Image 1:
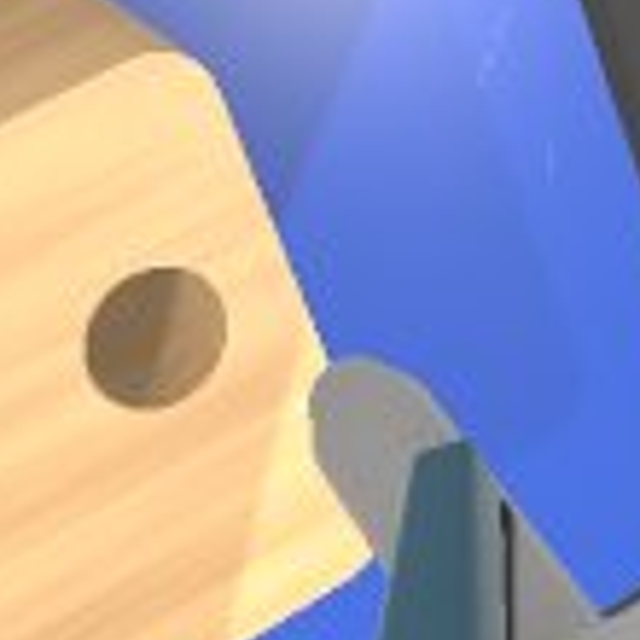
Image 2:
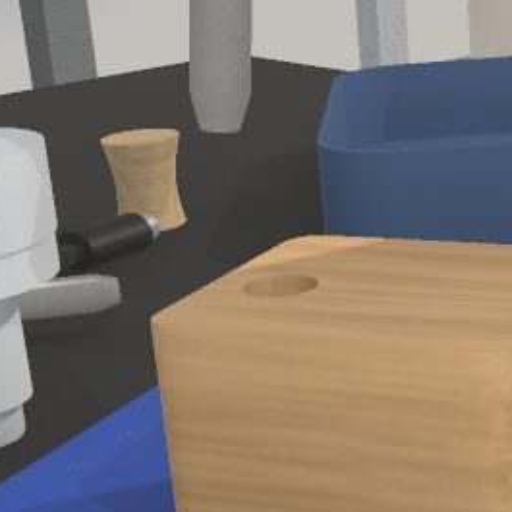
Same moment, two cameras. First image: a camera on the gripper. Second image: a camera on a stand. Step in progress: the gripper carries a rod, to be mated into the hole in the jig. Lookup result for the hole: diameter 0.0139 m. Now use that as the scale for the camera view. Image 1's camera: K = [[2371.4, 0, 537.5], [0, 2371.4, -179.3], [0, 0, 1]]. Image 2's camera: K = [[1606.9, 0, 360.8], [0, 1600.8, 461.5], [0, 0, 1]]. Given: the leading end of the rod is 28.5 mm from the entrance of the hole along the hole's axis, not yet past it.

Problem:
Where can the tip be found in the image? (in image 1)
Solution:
(348, 394)
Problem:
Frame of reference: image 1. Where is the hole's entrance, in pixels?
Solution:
(156, 338)
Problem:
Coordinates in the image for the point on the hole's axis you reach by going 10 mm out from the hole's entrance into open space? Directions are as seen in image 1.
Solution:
(193, 377)
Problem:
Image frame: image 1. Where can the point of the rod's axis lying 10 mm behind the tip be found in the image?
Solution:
(390, 453)
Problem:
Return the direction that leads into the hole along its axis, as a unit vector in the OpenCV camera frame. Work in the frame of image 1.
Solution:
[-0.46, -0.16, 0.87]
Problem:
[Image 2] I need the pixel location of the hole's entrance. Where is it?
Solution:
(280, 285)
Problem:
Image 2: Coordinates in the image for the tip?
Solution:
(220, 129)
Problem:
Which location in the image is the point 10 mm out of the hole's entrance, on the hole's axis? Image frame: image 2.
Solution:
(274, 231)
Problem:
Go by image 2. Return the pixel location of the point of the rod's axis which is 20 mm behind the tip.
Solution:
(220, 11)
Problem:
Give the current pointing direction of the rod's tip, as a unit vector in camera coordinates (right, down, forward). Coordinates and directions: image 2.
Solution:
[-0.04, 0.93, 0.37]
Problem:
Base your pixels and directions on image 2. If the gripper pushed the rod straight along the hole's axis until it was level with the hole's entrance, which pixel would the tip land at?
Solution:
(237, 285)
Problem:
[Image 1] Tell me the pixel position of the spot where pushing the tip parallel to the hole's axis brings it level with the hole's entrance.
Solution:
(227, 282)
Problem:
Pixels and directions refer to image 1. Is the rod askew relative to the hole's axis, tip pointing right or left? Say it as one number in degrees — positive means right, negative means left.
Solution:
+4
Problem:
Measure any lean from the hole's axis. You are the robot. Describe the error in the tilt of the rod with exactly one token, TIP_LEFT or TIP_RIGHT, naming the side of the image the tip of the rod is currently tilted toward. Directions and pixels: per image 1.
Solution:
TIP_RIGHT
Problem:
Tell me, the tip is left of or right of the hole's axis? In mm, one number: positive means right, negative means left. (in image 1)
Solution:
+7.1
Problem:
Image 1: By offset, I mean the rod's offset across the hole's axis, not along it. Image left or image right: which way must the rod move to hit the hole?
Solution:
Image left
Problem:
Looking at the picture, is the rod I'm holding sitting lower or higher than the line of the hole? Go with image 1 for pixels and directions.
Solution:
higher
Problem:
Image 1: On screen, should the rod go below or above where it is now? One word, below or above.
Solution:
below
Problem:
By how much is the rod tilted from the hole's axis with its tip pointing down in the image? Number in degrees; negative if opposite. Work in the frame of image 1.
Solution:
-6
